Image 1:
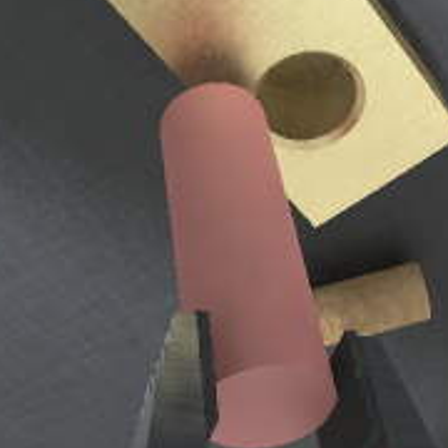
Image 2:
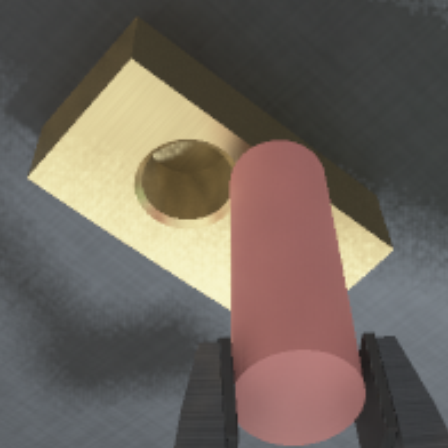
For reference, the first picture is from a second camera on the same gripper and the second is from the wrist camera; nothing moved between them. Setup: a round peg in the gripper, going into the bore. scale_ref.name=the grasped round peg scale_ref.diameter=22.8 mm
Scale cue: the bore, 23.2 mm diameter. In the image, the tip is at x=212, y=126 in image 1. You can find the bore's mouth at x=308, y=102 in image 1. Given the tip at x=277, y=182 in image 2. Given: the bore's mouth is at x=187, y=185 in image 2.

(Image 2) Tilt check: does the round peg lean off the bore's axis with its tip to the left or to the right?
right
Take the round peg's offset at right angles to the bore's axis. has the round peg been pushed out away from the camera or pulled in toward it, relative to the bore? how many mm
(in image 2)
pulled in toward the camera, 3.5 mm
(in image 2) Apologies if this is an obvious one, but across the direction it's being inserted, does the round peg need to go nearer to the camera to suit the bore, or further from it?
further
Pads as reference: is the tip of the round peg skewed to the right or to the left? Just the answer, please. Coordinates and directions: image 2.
right
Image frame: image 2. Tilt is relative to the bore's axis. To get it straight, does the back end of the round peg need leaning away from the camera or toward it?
Away from the camera
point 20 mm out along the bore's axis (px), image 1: x=325, y=154
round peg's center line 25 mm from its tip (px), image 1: x=227, y=203
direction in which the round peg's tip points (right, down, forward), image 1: [-0.04, -0.50, 0.87]
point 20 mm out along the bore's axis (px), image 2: x=187, y=232
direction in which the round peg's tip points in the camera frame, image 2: [0.06, -0.35, 0.93]
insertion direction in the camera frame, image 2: [0.02, -0.40, 0.92]
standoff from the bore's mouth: 7.3 mm
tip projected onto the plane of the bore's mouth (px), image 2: x=275, y=166
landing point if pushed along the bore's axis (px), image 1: x=209, y=107
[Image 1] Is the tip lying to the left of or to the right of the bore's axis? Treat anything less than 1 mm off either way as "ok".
left
